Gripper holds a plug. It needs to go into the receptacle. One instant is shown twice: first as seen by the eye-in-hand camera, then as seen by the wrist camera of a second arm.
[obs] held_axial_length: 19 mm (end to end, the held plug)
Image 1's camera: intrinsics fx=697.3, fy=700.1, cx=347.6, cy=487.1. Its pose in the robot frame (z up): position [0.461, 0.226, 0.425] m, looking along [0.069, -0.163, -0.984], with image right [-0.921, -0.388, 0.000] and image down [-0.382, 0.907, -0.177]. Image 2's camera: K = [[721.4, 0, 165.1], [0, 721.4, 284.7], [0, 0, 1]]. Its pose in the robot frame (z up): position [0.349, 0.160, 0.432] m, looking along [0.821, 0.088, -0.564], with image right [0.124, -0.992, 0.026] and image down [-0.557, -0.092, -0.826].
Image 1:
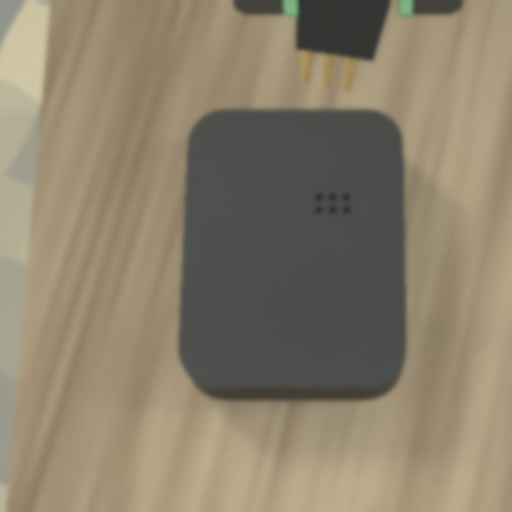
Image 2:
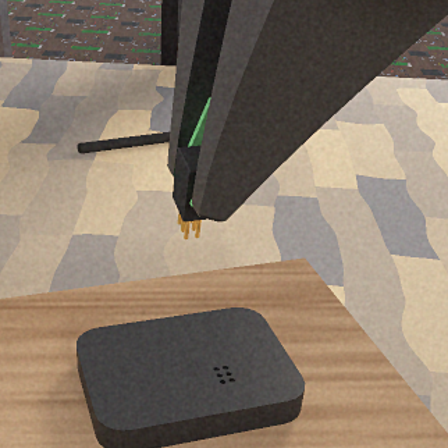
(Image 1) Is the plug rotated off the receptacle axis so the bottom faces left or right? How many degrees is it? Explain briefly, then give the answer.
Bottom at (325, 74)
10 mm back along its center line: (341, 3)
If it were straight, that would be at (322, 1)
The difference has a component of 18.8 px right
At about 9.59 px/mm, that's 18.8 / 9.59 = 2.0 mm
Its back end leans asin(2.0 / 10) = 12° that way, so its bottom points left
So: 12° left

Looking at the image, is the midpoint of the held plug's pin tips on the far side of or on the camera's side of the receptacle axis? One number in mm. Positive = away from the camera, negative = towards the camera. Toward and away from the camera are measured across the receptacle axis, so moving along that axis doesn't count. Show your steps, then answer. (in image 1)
Image 1: bottom at (325, 74), receptacle at (332, 202)
Image 2: bottom at (188, 229), receptacle at (224, 374)
Let g be the gap along the axis, d the offset away from image 1's camera, and s the offset to the right in image 1
s ≈ -0.3 mm
In image 1 it looks 14.0 mm out along the axis: 0.53 g + 0.84 d = 14.0
In image 2 it looks 30.8 mm out along the axis: 0.75 g + 0.28 d - 0.59 s = 30.8
Solving: g = 45.3 mm, d = -11.9 mm
So: -11.9
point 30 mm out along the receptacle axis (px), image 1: (328, 80)
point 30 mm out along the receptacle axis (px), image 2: (233, 278)
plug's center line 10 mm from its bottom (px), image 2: (192, 194)
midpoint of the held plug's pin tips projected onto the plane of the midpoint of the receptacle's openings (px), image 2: (180, 382)
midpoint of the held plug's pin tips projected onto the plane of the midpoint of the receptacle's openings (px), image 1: (333, 263)

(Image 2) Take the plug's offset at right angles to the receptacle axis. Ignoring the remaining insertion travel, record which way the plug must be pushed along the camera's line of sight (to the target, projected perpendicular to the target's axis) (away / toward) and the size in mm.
Away, 4.4 mm

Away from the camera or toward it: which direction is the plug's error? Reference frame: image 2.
Toward the camera.
